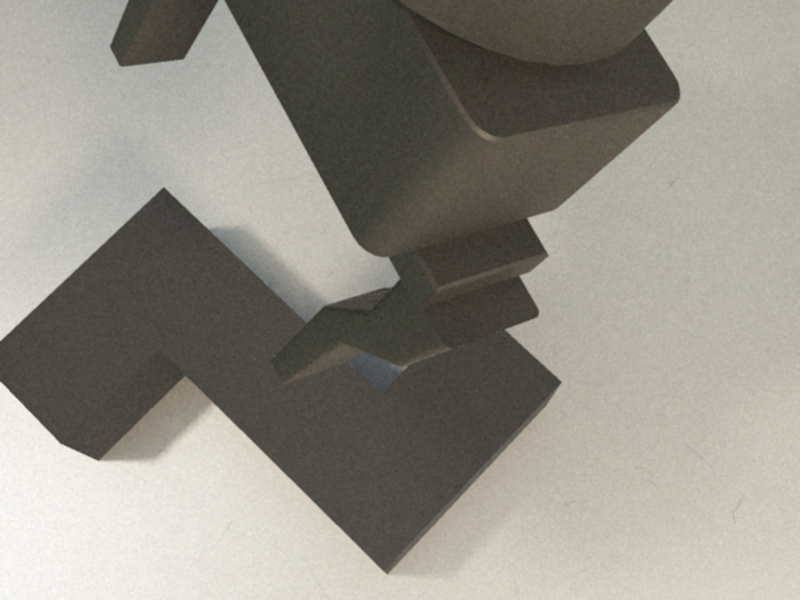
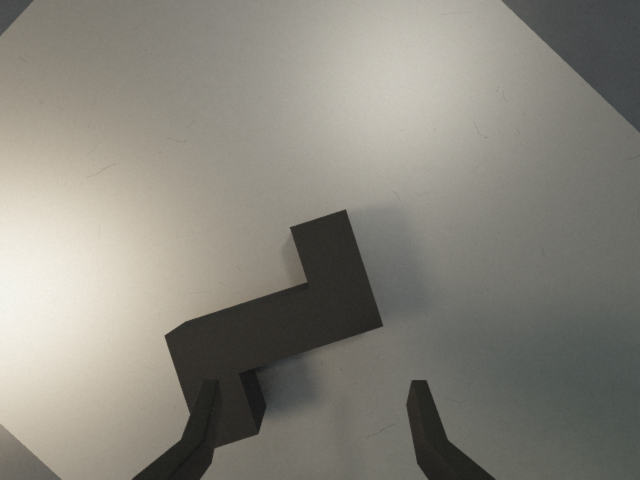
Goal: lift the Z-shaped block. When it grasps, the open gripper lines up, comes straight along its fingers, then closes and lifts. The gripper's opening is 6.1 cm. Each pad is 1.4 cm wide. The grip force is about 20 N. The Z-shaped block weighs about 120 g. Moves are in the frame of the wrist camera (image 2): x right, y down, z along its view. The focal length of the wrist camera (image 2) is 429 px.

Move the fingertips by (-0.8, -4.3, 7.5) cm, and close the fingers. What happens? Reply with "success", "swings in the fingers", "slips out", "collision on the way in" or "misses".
collision on the way in

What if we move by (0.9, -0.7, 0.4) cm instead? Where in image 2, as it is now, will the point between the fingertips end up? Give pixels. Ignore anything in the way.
(343, 369)
